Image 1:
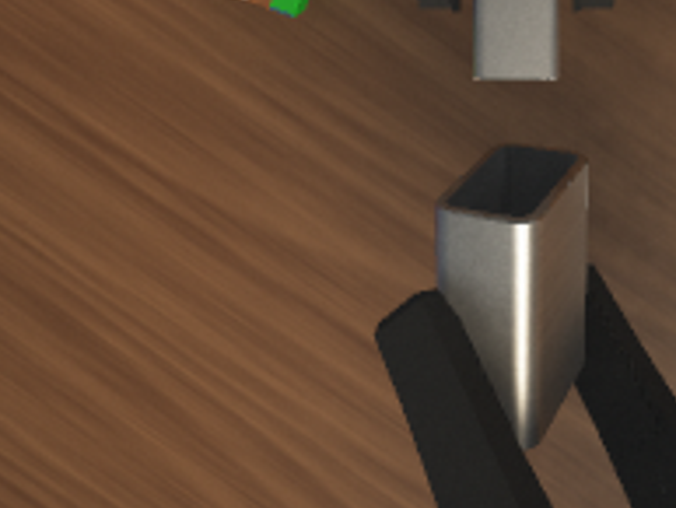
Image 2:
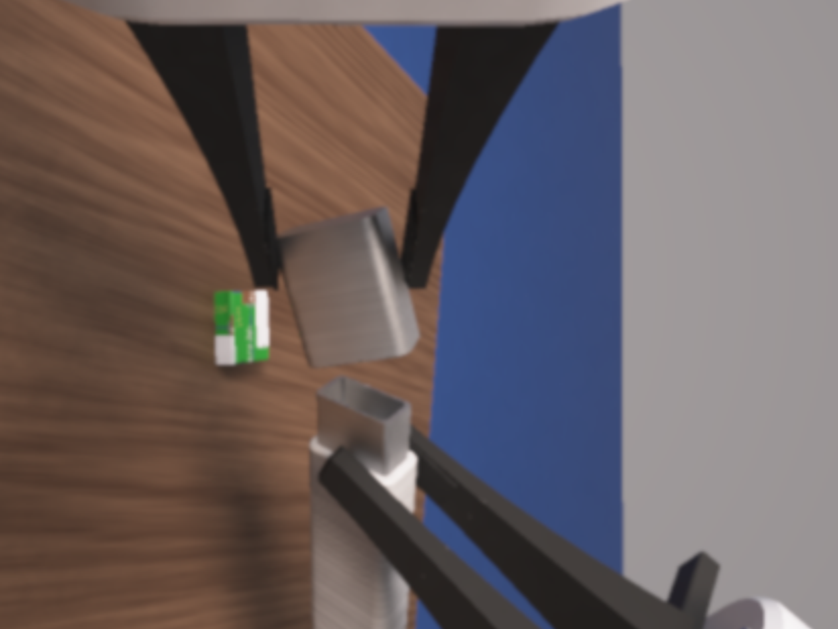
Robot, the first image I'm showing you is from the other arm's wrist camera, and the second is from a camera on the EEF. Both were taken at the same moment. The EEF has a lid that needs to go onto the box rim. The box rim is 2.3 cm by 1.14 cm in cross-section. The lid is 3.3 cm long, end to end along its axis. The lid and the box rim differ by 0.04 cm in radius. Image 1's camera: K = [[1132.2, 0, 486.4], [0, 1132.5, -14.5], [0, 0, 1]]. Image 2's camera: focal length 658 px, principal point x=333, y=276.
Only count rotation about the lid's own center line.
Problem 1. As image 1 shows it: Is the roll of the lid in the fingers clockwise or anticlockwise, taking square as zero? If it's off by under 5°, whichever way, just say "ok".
anticlockwise
